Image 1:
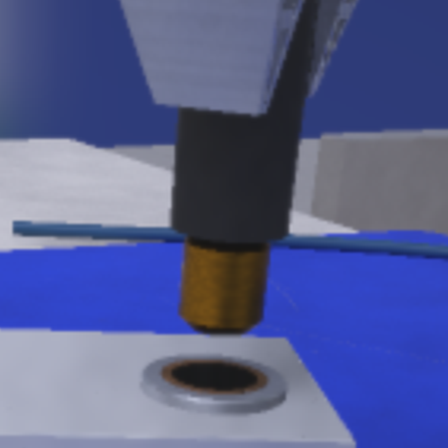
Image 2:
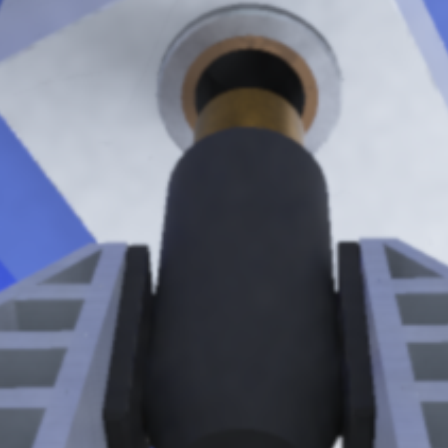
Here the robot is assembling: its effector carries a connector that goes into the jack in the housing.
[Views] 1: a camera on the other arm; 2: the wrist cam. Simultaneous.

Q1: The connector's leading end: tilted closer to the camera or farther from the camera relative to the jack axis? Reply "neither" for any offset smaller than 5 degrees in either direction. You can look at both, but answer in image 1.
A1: neither
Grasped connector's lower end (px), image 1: (219,327)
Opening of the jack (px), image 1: (214,376)
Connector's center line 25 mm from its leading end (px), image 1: (237,145)
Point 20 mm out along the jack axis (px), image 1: (228,238)
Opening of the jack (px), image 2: (249,99)
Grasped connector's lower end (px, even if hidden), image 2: (249,130)
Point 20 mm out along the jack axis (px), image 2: (247,191)
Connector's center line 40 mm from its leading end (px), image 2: (244,361)
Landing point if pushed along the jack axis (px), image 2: (249,99)
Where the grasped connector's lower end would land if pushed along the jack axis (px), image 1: (214,376)
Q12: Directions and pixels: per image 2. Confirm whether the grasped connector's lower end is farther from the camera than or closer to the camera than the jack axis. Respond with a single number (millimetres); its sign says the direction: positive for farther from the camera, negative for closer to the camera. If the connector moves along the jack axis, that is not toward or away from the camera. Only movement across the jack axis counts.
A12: 0.0
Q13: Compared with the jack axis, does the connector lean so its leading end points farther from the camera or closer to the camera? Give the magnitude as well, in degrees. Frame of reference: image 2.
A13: 0 degrees
